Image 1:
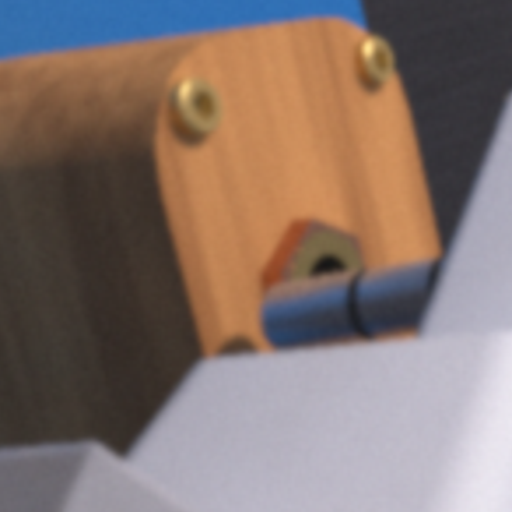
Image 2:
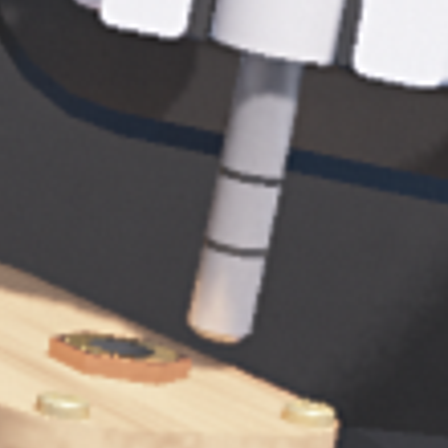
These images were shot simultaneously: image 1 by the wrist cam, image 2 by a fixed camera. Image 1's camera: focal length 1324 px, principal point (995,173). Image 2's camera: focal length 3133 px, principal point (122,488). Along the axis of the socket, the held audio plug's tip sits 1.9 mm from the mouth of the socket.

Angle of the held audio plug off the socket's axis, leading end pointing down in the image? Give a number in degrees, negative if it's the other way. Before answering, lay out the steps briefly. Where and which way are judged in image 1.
Leading end at (276,321)
10 mm back along its center line: (379,303)
If it were straight, that would be at (380,310)
The difference has a component of 7.1 px up in the image
At about 11.53 px/mm, that's 7.1 / 11.53 = 0.6 mm
Its tail end leans asin(0.6 / 10) = 3° that way, so its leading end points down in the image
Answer: 3
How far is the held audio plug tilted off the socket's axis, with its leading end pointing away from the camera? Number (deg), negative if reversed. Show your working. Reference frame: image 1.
Leading end at (276,321)
10 mm back along its center line: (379,303)
If it were straight, that would be at (380,310)
The difference has a component of 0.5 px towards the camera
At about 6.81 px/mm, that's 0.5 / 6.81 = 0.1 mm
Its tail end leans asin(0.1 / 10) = 1° that way, so its leading end points away from the camera
Answer: 1
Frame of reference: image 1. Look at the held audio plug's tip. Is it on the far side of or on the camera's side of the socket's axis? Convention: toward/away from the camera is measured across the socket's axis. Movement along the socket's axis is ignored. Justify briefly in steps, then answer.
Image 1: leading end at (276,321), socket at (330,290)
Image 2: leading end at (217,334), socket at (121,347)
Let g be the gap along the axis, d the offset away from image 1's camera, and s the offset downward in image 1
s ≈ 2.3 mm
In image 1 it looks -4.5 mm out along the axis: 0.83 g + 0.56 d - 0.01 s = -4.5
In image 2 it looks 9.5 mm across the axis (right is positive): -0.95 d - 0.31 s = 9.5
Solving: g = 1.9 mm, d = -10.8 mm
Answer: camera's side
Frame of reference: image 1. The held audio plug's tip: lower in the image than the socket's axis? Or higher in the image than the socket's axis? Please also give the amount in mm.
lower, 2.3 mm
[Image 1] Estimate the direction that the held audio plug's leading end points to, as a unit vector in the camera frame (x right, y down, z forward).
[-0.98, 0.17, 0.13]
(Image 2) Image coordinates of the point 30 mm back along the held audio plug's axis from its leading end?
(276,46)
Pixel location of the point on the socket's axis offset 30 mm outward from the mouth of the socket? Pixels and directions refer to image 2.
(170,51)
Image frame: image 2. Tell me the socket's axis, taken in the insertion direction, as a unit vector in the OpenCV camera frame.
[-0.16, 0.96, 0.23]
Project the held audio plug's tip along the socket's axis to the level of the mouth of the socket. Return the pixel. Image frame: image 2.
(214,353)
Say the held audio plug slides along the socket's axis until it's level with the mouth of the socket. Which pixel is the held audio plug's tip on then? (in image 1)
(256,322)
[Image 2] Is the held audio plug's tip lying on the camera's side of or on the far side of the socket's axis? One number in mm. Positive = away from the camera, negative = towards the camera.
5.6
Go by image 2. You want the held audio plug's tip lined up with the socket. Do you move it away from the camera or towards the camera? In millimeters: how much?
towards, 5.6 mm
